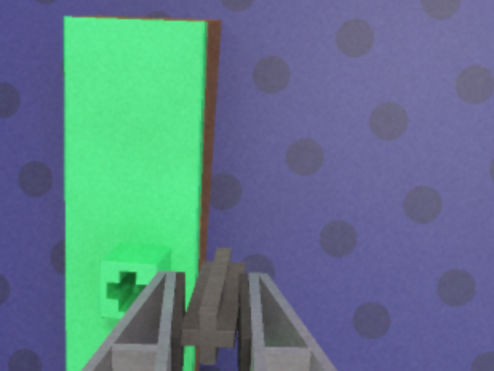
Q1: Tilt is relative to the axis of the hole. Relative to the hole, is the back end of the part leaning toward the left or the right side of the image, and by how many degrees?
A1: Toward the right side, 3 degrees
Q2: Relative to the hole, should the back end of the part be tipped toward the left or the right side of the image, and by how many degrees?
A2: Toward the left side, 3 degrees
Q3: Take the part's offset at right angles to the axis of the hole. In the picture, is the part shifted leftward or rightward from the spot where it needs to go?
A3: It's shifted rightward.
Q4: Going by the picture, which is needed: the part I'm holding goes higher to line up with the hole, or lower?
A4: lower
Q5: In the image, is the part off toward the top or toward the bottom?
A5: Top
